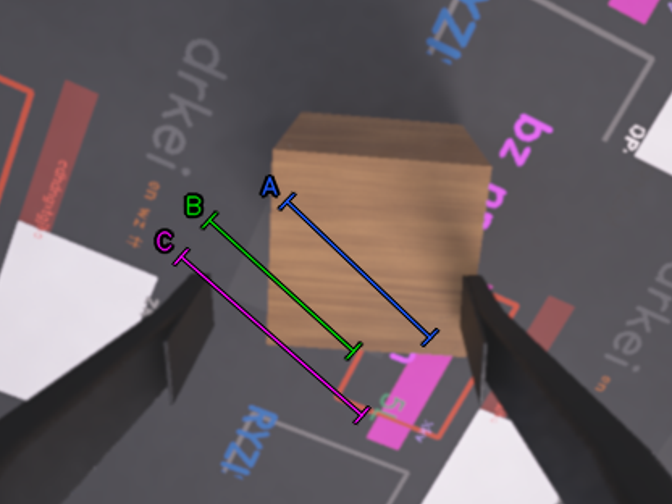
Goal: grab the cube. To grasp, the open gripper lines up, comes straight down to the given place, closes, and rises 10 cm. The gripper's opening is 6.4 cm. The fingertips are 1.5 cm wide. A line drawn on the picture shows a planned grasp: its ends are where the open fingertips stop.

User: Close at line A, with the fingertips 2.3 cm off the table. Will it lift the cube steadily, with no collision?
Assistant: No
